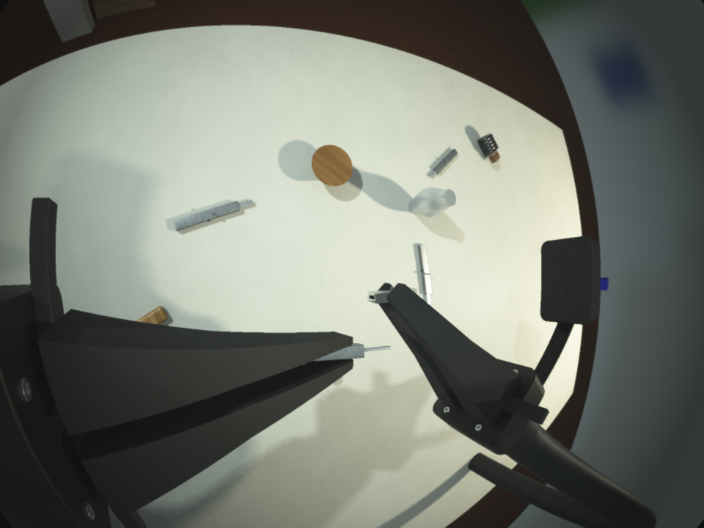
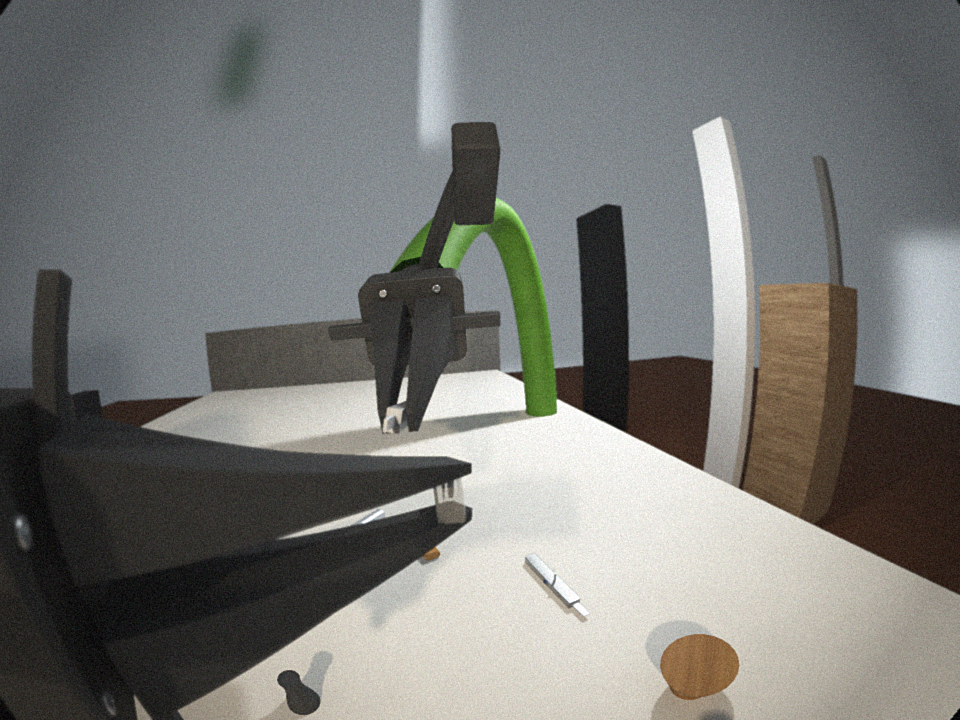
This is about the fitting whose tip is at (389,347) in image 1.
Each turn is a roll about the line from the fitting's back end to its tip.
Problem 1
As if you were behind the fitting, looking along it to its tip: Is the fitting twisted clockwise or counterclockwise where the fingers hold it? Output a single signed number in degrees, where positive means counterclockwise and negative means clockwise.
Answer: 14
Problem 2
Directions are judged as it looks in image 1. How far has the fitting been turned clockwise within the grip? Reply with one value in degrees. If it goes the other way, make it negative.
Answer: -14
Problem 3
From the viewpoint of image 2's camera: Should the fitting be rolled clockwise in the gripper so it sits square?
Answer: No
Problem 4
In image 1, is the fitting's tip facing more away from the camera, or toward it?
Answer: Away
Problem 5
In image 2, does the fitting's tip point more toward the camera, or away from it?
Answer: Toward
